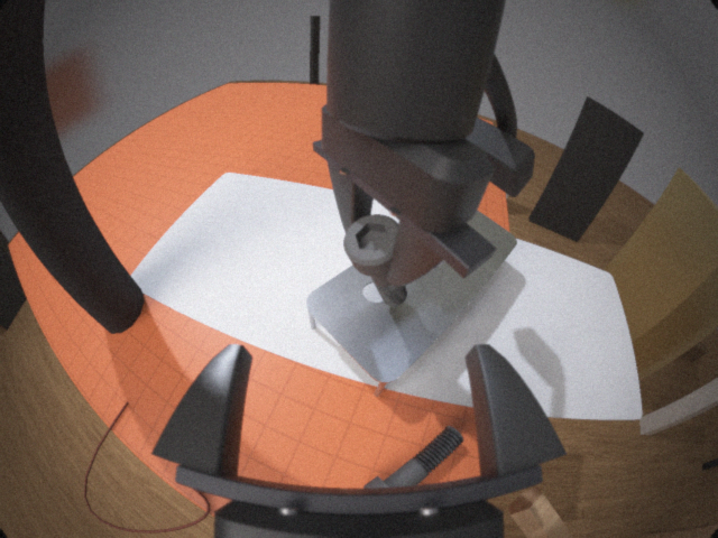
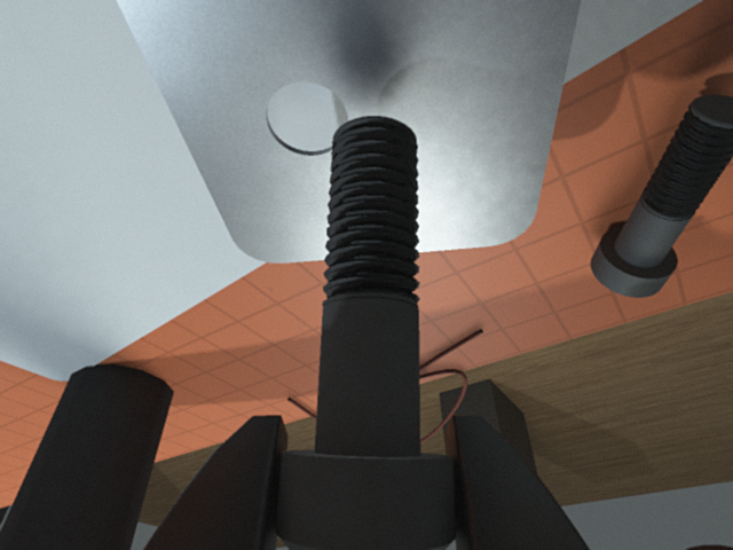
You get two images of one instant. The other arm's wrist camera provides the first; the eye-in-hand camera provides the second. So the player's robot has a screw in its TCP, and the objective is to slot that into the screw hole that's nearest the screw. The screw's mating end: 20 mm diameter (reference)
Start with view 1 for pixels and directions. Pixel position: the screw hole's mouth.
(375, 291)
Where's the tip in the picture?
(394, 294)
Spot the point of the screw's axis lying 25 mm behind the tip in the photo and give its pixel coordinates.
(389, 281)
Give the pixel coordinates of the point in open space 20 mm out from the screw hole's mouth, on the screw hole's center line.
(378, 276)
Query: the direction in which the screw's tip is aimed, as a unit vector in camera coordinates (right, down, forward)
[0.25, 0.44, 0.86]
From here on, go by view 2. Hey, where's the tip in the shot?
(374, 141)
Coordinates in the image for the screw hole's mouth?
(307, 121)
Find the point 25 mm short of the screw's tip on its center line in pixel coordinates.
(372, 242)
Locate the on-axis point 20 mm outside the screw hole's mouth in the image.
(300, 170)
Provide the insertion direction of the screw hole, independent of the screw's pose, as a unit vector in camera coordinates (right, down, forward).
[0.00, -0.76, 0.65]
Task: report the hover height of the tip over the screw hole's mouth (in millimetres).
13.6 mm
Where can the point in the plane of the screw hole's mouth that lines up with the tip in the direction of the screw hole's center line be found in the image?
(374, 109)
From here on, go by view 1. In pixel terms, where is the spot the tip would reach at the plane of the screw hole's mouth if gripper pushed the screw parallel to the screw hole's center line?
(391, 304)
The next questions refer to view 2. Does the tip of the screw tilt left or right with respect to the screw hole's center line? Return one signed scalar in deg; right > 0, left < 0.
-0.7
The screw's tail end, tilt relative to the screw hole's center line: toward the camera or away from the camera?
Away
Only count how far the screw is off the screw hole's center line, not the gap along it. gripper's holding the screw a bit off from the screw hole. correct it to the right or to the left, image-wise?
to the left
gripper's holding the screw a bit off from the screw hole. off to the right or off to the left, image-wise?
to the right
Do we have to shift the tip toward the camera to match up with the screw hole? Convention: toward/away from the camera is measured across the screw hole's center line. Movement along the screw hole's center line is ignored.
No
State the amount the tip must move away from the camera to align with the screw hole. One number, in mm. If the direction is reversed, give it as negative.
5.0
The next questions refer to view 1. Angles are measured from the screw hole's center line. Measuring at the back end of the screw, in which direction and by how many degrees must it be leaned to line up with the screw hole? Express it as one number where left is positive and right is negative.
-14.7°
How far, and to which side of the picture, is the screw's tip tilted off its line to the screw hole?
14.7° to the right
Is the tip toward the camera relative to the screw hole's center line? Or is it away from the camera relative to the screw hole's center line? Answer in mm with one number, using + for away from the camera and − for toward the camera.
-8.0
